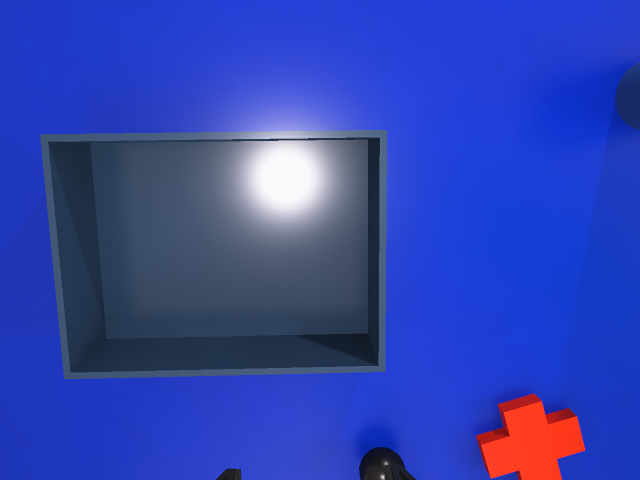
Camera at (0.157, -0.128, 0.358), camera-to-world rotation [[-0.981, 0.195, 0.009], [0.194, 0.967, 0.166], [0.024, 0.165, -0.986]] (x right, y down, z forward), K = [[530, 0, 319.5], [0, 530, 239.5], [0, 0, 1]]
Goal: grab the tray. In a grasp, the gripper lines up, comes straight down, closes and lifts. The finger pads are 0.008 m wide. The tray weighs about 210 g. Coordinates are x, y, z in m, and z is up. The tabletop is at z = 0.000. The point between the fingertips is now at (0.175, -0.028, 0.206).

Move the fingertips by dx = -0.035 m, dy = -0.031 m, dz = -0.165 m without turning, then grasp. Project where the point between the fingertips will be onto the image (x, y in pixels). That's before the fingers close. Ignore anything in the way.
(355, 258)

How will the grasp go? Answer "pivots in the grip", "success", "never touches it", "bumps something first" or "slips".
success
